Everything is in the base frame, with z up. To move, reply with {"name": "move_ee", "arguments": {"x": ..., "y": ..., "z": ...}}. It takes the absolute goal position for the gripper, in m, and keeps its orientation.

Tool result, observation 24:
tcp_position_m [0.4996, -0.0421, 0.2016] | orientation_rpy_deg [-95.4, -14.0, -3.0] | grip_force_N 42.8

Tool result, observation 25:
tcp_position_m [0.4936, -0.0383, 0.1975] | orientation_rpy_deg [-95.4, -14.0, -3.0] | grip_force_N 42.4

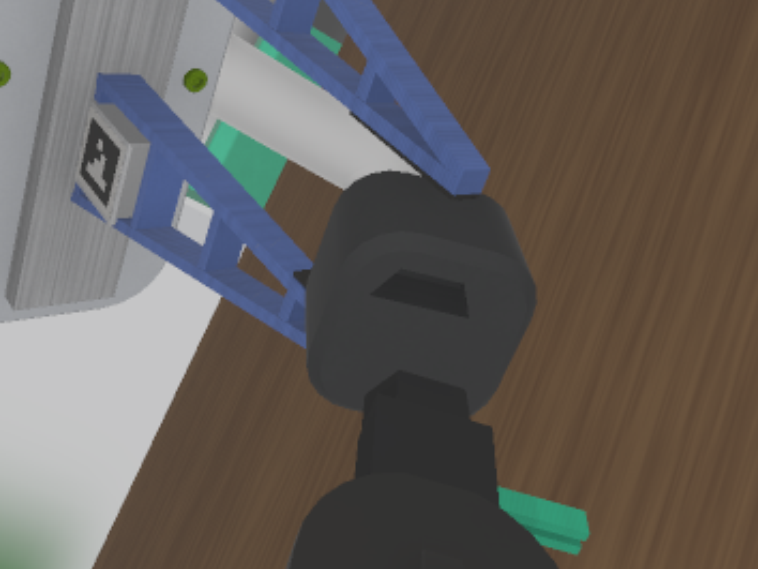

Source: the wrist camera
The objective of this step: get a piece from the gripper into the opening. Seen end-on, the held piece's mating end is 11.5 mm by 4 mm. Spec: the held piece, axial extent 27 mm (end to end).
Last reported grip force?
42.4 N
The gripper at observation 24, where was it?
[0.4996, -0.0421, 0.2016]
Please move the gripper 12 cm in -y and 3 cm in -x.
{"name": "move_ee", "arguments": {"x": 0.4636, "y": -0.1583, "z": 0.1975}}
